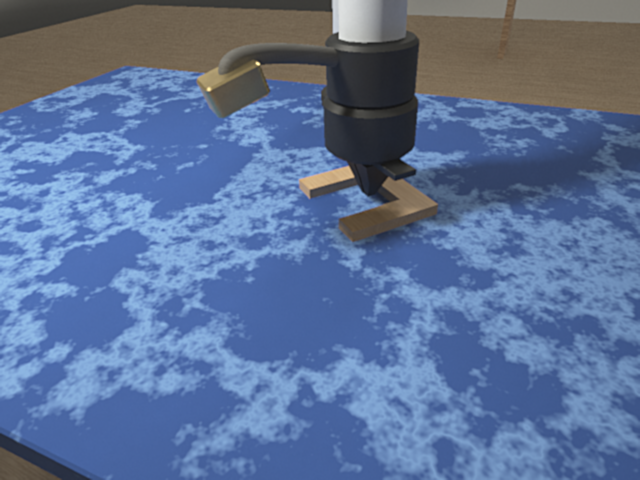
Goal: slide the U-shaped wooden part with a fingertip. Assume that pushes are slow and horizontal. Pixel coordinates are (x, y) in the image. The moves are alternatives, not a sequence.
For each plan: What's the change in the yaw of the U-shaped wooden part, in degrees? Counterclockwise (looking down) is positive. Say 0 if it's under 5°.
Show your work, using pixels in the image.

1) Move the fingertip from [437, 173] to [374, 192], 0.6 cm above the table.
Center of mass: [371, 193]
The line of the push goes through the center of mass.
That leaves almost no lever to turn it.
Answer: 0

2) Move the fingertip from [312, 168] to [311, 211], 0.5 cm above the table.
Center of mass: [371, 193]
Looking along the push, its line passes 5.8 cm right of the center of mass.
Pushing on the right turns it counterclockwise.
Answer: 37

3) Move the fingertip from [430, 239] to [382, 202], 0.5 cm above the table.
Center of mass: [371, 193]
Looking along the push, its line passes 0.1 cm left of the center of mass.
That leaves almost no lever to turn it.
Answer: 0
